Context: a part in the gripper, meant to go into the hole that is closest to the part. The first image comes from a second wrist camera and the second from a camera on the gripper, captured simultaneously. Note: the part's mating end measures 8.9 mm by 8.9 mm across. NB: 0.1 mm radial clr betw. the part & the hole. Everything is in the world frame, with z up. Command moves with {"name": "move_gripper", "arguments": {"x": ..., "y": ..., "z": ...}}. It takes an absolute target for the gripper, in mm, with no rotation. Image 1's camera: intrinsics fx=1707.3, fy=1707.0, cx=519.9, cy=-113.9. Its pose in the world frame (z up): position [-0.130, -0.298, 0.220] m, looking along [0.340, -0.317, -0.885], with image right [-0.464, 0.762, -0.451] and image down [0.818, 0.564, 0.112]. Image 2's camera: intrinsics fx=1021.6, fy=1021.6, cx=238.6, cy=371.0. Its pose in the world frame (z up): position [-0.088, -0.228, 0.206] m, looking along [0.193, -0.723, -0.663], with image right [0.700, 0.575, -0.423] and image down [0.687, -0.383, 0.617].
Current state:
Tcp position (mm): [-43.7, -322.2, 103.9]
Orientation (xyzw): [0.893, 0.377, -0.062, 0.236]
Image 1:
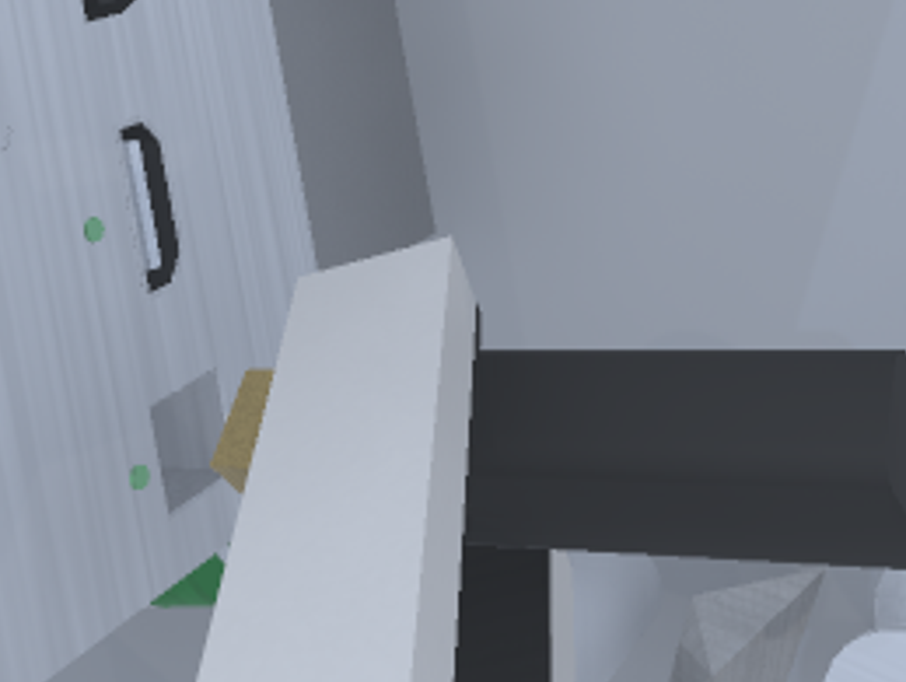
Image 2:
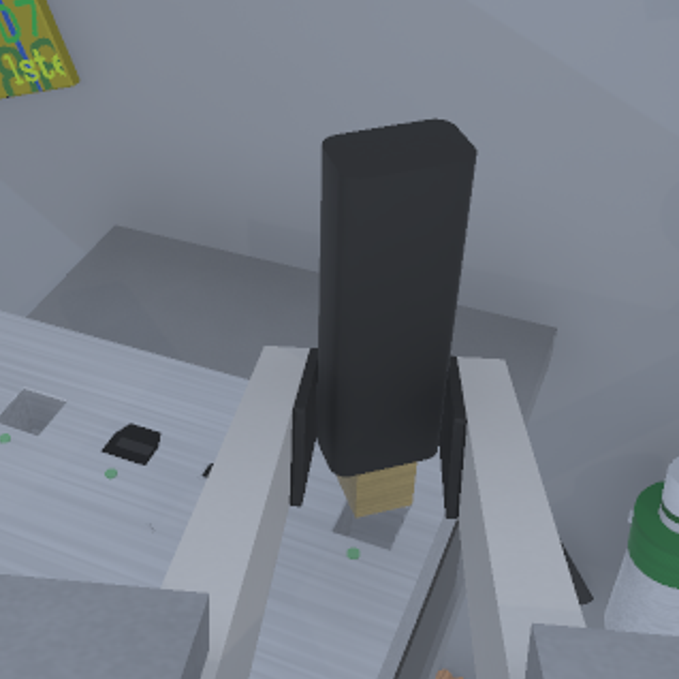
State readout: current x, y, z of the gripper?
[-43.7, -322.2, 103.9]
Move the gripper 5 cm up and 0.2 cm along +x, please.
{"name": "move_gripper", "arguments": {"x": -41.7, "y": -322.2, "z": 153.9}}
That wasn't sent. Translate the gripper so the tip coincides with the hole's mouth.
{"name": "move_gripper", "arguments": {"x": -39.6, "y": -326.9, "z": 103.9}}
